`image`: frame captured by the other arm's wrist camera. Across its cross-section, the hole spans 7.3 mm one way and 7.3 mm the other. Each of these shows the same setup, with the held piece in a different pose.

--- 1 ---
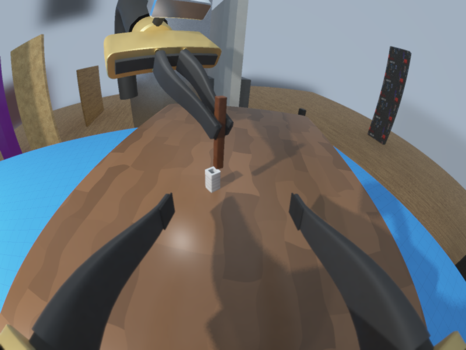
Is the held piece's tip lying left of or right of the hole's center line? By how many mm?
Right, 5 mm
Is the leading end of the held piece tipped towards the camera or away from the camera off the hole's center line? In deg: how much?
0°
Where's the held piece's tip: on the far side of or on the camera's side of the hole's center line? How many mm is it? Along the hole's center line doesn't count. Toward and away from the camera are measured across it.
Camera's side, 12 mm
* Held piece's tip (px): (218, 166)
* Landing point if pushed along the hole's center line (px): (217, 178)
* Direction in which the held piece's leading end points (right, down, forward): [-0.08, 0.82, 0.57]

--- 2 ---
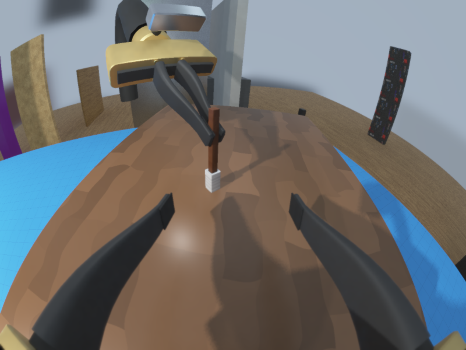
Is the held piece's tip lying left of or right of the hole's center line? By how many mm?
0 mm
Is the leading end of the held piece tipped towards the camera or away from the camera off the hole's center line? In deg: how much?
0°
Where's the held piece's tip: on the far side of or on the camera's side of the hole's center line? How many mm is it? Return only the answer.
0 mm
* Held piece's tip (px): (212, 170)
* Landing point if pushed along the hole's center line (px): (212, 170)
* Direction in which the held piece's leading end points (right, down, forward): [-0.08, 0.81, 0.58]

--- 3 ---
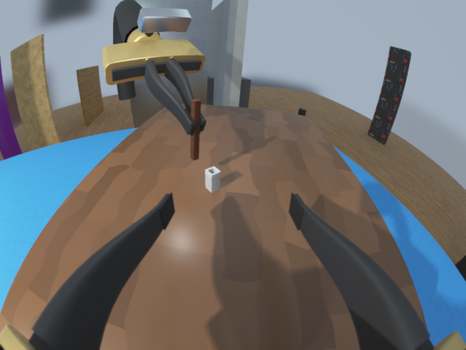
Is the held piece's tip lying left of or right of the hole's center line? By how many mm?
Left, 18 mm
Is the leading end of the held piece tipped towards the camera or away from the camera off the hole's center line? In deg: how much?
0°
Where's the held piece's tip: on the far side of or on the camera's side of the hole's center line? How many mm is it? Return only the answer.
Far side, 19 mm
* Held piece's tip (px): (194, 158)
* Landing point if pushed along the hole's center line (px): (194, 160)
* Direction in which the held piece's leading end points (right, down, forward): [-0.12, 0.82, 0.56]

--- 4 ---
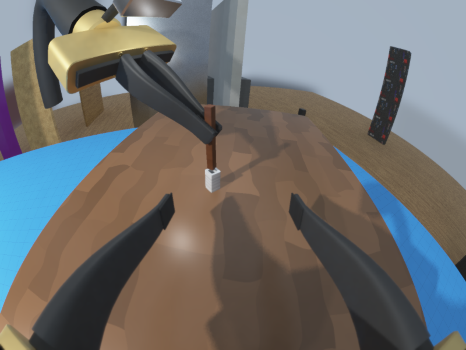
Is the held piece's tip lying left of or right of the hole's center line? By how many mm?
Left, 1 mm
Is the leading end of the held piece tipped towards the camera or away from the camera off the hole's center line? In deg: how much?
Away, 2°
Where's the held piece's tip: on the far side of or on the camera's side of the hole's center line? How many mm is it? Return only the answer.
Far side, 1 mm
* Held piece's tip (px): (211, 167)
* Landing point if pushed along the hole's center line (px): (211, 169)
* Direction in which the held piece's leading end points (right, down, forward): [-0.04, 0.80, 0.60]

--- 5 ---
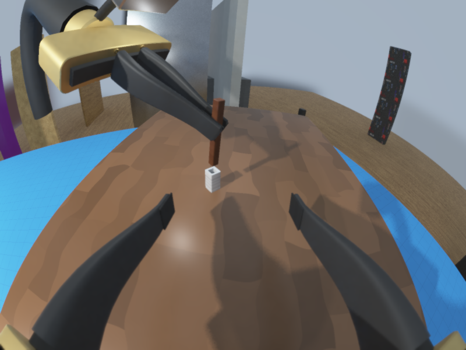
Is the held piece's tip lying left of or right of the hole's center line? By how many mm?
0 mm
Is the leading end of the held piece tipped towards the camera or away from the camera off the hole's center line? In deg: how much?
Away, 4°
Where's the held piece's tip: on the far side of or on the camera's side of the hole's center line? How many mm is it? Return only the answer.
Camera's side, 2 mm
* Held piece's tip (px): (213, 163)
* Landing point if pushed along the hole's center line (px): (213, 172)
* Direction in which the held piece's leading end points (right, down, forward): [-0.13, 0.77, 0.63]

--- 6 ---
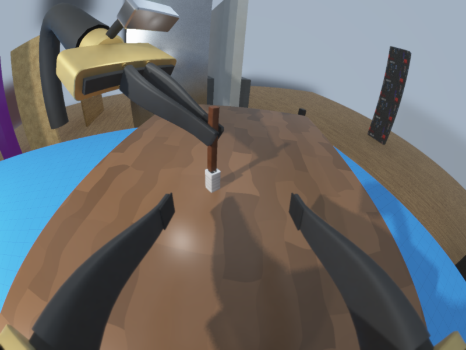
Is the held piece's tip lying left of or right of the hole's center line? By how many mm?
Left, 1 mm
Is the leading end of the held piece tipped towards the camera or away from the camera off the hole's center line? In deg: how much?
Towards, 2°
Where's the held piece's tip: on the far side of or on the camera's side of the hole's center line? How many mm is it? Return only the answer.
Far side, 1 mm
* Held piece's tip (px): (211, 169)
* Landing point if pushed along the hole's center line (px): (211, 169)
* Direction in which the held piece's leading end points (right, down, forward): [-0.09, 0.83, 0.55]

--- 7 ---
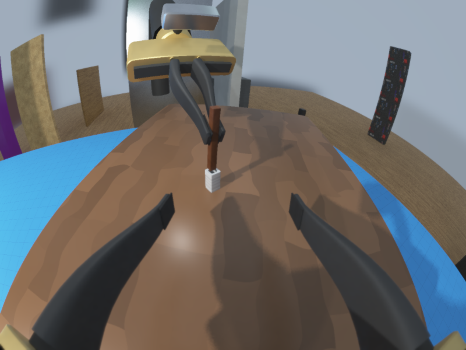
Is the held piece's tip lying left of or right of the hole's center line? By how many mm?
Left, 1 mm
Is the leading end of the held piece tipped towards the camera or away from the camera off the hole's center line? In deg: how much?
Away, 4°
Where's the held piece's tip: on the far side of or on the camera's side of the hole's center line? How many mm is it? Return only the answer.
Far side, 1 mm
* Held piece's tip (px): (211, 168)
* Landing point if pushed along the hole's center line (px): (211, 170)
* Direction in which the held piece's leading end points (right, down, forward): [-0.11, 0.77, 0.62]

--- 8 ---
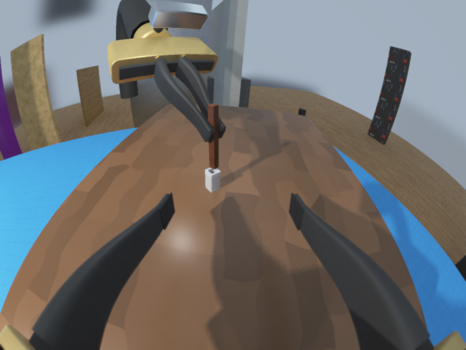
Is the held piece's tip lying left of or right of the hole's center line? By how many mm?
Right, 1 mm
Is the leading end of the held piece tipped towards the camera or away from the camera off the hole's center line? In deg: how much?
Towards, 1°
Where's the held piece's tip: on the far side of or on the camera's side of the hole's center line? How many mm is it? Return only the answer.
Far side, 3 mm
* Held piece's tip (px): (214, 167)
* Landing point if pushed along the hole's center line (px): (214, 168)
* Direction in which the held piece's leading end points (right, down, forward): [-0.04, 0.82, 0.57]
